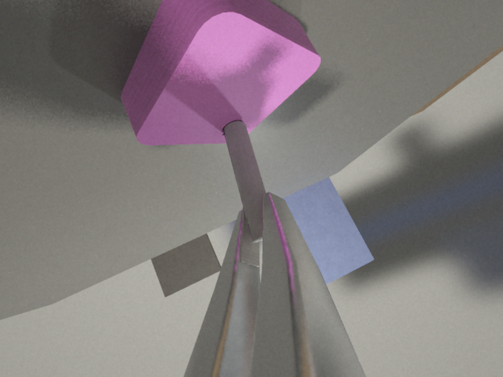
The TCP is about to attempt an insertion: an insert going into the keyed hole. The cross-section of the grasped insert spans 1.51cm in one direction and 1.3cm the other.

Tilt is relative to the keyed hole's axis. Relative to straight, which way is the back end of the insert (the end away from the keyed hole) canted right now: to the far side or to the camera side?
Camera side
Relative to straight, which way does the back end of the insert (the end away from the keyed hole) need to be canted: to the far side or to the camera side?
Far side
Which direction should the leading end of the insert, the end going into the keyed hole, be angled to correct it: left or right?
left
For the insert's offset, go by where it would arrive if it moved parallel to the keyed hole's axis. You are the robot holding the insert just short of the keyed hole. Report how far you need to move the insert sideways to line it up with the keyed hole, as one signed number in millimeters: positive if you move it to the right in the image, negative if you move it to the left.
-1 mm
